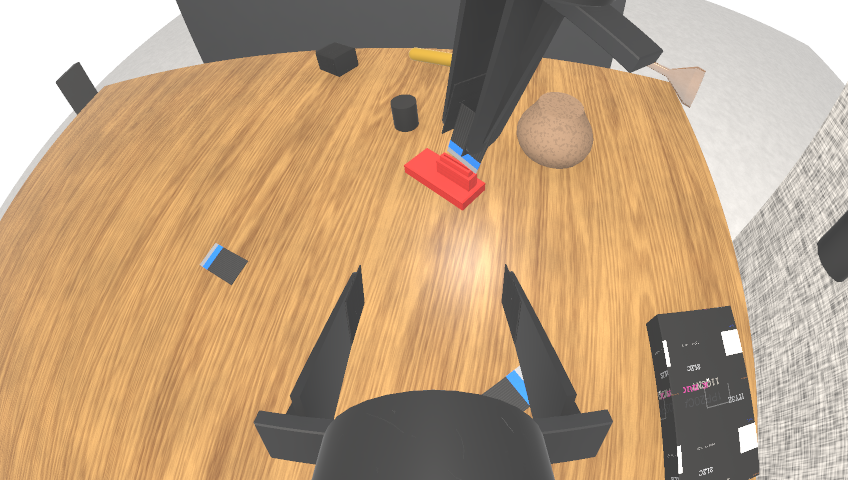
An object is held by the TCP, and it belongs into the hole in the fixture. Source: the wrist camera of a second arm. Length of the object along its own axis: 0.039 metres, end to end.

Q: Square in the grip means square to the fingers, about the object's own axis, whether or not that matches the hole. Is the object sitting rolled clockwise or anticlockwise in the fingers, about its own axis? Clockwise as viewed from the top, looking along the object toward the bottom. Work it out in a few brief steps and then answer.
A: Across its bottom, its midline runs from [447, 150] to [475, 173]
Square in the fingers, that would run from [450, 148] to [472, 175]
So it's rolled about 13° anticlockwise
=> Anticlockwise
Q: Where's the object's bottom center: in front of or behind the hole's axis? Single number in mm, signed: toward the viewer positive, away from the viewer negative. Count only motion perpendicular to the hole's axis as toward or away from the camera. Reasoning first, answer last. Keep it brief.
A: Bottom at [461, 161], hole at [456, 161]
Gap along the axis ≈ 25.8 mm
Pushed straight in, it lands at [461, 191]
Its miss has a component of 29.7 px toward the viewer
Scale that way ≈ 1.13 px/mm
Offset = 29.7 / 1.13 = 26.3 mm
=> 26.3
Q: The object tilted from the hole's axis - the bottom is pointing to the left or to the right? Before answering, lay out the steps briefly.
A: Bottom at [461, 161]
10 mm back along its center line: [465, 151]
If it were straight, that would be at [461, 148]
The difference has a component of 3.9 px to the right
At about 1.83 px/mm, that's 3.9 / 1.83 = 2.1 mm
Its top leans asin(2.1 / 10) = 12° that way, so its bottom points to the left
=> Left
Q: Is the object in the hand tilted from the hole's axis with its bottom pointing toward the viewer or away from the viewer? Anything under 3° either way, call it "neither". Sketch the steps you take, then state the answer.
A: Bottom at [461, 161]
10 mm back along its center line: [465, 151]
If it were straight, that would be at [461, 148]
The difference has a component of 2.1 px toward the viewer
At about 1.24 px/mm, that's 2.1 / 1.24 = 1.7 mm
Its top leans asin(1.7 / 10) = 10° that way, so its bottom points away from the viewer
=> Away
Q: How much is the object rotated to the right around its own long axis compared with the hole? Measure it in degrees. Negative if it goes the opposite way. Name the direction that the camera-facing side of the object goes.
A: 2
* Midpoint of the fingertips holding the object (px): [468, 136]
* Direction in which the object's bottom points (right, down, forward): [-0.13, 0.41, 0.90]
